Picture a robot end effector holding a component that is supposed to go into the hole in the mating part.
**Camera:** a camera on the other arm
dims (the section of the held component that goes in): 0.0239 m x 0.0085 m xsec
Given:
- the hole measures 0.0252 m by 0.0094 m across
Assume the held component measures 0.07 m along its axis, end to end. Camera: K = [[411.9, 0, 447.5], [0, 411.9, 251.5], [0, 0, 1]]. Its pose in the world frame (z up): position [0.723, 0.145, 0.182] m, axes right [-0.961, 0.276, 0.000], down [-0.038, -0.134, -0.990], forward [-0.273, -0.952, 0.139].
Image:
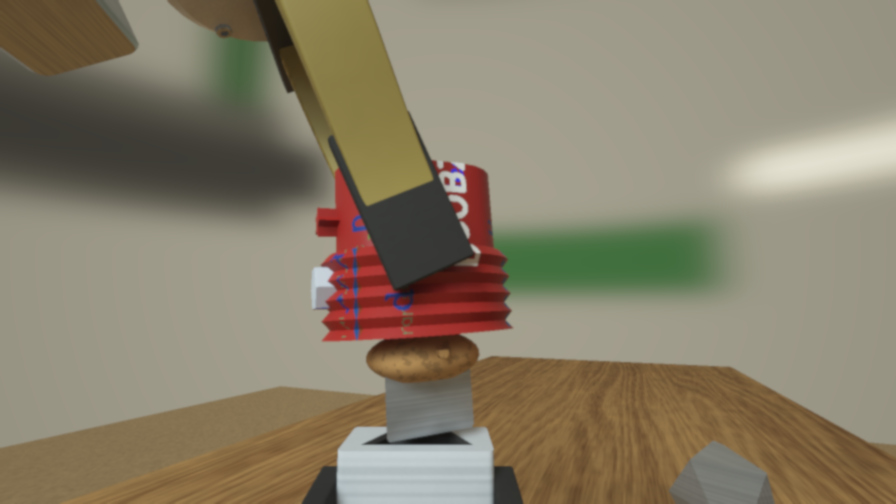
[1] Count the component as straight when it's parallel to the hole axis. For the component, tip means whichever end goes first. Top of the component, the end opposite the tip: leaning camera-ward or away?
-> Away
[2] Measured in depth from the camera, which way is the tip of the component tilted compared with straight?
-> Toward the camera
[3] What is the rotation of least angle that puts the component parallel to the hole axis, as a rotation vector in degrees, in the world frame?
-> [-2, -3, 0]
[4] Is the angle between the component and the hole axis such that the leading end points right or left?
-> Right
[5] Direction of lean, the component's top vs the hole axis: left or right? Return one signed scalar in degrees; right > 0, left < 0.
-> -3
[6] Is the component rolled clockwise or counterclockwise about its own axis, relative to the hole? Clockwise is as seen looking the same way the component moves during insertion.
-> Counterclockwise
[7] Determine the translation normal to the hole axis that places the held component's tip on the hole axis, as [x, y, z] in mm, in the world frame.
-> [2.1, -0.5, 0.0]
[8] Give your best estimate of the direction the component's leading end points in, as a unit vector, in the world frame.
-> [-0.05, 0.04, -1.00]
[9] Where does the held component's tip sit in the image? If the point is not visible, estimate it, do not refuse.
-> [426, 431]
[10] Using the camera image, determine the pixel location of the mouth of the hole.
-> [418, 437]
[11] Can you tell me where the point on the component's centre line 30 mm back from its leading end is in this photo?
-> [421, 316]
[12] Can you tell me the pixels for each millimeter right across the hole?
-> 3.8
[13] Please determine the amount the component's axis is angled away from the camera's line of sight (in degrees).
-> 76 degrees
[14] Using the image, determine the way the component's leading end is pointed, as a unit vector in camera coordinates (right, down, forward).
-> [0.06, 0.98, -0.16]
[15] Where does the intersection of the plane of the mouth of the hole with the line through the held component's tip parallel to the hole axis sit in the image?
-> [426, 437]
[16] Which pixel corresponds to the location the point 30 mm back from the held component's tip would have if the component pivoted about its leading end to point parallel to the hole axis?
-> [427, 316]
